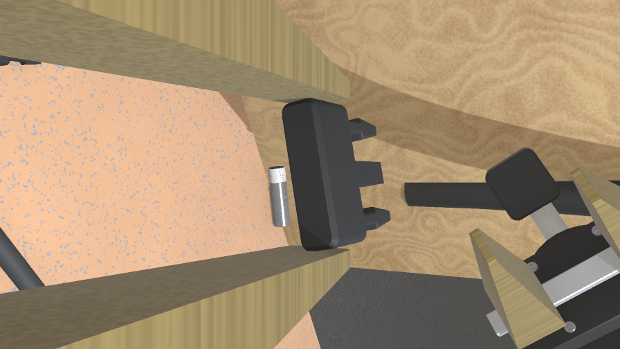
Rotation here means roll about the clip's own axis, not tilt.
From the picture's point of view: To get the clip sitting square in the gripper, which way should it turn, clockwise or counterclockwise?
Clockwise

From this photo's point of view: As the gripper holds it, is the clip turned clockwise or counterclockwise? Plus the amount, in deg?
Counterclockwise, 10 degrees

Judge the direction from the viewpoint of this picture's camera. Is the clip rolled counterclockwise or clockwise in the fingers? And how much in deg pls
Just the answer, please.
Counterclockwise, 10 degrees
